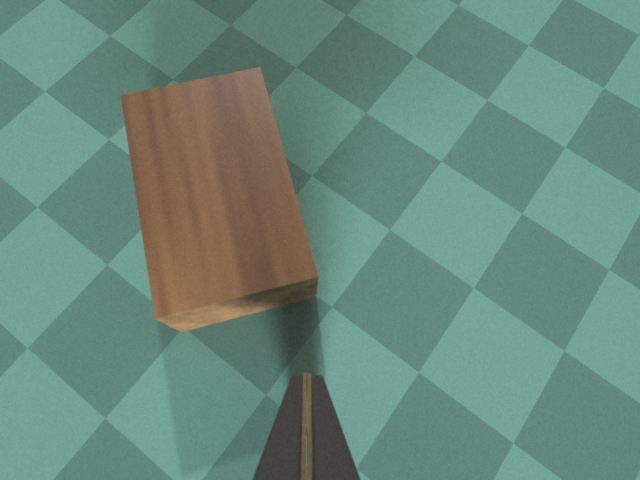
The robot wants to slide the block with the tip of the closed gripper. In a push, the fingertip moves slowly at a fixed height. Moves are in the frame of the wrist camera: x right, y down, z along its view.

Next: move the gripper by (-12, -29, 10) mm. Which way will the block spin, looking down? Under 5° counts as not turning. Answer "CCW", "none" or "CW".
none

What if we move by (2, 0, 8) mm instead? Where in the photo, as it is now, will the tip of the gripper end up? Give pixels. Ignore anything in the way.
(315, 393)
